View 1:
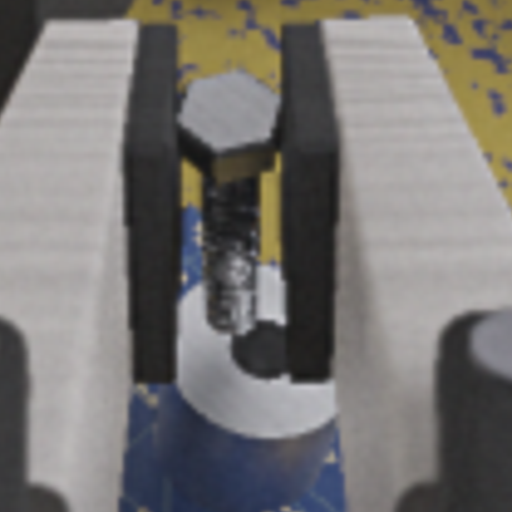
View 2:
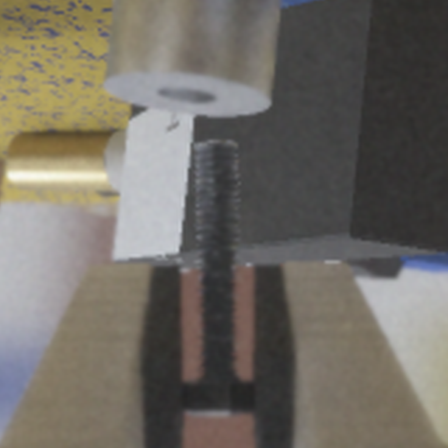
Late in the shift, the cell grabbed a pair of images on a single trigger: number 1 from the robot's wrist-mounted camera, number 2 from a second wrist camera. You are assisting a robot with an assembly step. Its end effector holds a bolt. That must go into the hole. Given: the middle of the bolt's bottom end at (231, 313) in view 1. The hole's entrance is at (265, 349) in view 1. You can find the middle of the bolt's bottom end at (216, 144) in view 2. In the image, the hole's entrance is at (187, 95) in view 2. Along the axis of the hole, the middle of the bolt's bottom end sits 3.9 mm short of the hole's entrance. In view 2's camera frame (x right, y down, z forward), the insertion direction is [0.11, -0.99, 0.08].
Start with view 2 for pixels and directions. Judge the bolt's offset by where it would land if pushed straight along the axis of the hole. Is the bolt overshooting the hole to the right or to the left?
right
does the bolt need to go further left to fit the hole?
yes
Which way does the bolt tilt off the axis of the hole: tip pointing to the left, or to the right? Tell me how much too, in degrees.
Left, 6.6 deg
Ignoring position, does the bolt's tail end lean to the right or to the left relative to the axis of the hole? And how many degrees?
Right, 6.6 deg
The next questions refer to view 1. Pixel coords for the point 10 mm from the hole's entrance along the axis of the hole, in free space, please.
(284, 278)
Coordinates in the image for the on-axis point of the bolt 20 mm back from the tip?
(230, 143)
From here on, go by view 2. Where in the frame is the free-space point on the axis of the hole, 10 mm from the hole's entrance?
(174, 208)
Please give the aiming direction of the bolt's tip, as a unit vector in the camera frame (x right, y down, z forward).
[-0.01, -1.00, 0.08]
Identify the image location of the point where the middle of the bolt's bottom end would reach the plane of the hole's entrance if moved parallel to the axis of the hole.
(221, 100)
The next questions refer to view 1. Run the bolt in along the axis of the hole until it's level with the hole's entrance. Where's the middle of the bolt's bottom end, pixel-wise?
(225, 340)
